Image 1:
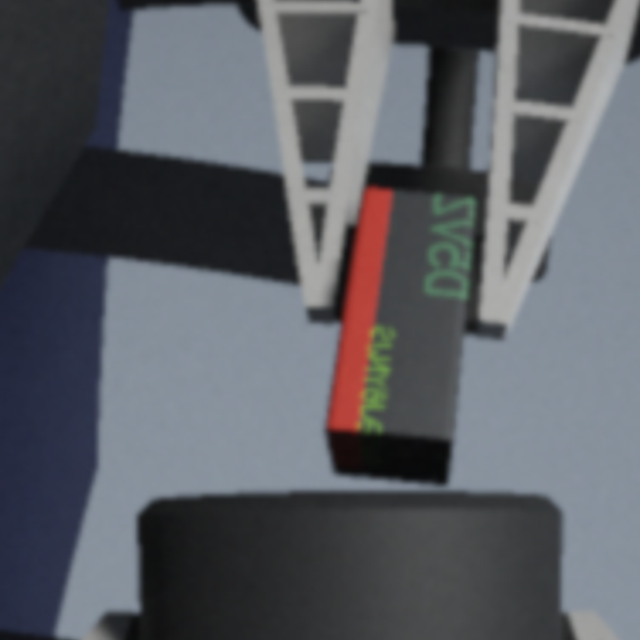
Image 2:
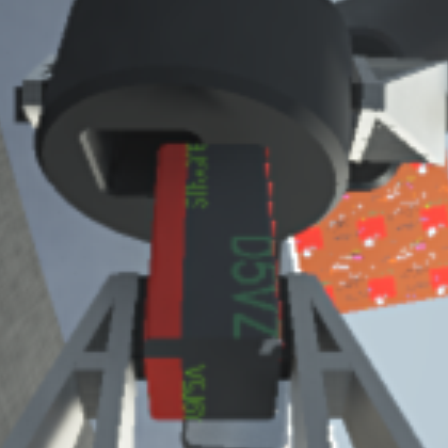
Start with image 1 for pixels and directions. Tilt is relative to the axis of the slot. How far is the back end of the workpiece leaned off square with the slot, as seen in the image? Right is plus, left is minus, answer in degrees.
8°
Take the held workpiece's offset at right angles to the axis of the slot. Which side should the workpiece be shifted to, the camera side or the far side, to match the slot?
The camera side, 2 mm.
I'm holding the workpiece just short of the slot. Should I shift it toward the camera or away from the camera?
I should shift it toward the camera.
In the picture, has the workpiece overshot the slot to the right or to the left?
It has overshot to the right.
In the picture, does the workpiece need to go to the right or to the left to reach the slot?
It needs to go to the left.
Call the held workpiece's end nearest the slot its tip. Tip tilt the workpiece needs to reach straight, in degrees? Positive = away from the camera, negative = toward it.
+19°
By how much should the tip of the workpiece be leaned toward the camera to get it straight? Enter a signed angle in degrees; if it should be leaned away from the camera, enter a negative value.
-19°
